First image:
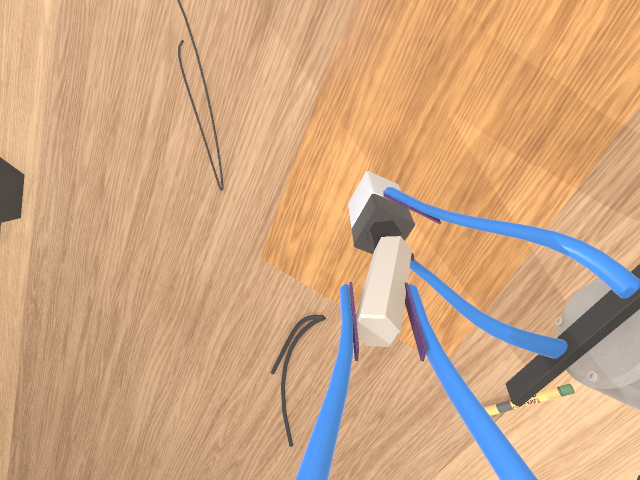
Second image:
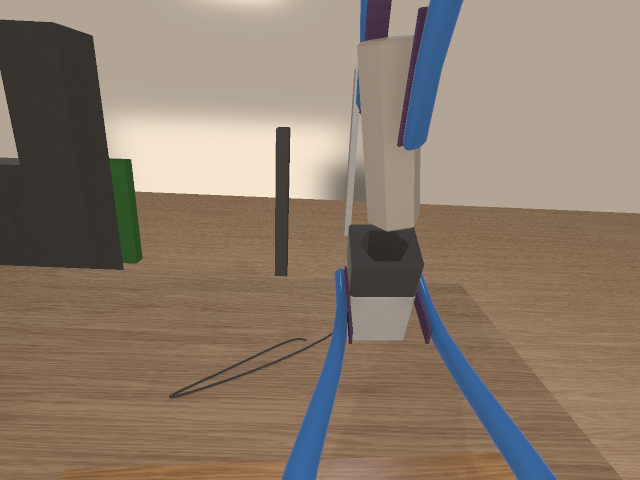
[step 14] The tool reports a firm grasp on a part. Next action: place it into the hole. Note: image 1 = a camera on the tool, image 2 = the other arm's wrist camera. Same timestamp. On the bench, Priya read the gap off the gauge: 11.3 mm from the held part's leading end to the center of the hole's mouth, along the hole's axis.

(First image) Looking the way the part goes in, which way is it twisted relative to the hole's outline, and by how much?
Counterclockwise, 7°
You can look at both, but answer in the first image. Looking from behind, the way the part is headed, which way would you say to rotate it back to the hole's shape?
Clockwise.
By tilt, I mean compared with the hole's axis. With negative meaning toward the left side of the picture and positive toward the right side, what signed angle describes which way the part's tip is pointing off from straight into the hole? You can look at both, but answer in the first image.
+15°
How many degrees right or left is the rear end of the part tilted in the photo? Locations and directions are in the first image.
15° left.
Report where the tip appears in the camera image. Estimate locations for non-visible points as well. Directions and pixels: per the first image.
[392, 249]
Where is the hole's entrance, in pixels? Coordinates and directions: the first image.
[383, 235]
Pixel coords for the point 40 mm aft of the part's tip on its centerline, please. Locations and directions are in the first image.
[378, 319]
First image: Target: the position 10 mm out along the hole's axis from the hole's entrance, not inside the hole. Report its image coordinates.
[387, 248]
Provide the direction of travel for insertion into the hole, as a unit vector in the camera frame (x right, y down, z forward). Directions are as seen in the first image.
[0.00, -0.54, 0.84]
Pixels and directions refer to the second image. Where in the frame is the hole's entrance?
[384, 244]
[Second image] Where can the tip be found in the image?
[393, 220]
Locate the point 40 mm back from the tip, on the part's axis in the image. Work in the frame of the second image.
[390, 67]
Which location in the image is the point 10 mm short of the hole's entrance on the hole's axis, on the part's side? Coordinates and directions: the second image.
[388, 220]
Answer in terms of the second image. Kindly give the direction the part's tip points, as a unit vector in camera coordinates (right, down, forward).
[0.12, 0.86, 0.49]
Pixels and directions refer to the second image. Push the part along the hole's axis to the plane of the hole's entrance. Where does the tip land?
[388, 248]
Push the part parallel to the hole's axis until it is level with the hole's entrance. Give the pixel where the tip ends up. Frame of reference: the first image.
[388, 234]
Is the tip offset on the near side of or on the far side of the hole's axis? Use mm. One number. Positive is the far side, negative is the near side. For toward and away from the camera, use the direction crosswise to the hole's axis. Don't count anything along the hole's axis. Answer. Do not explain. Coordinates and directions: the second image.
-1.4
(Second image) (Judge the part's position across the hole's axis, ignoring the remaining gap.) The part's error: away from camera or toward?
Toward the camera.
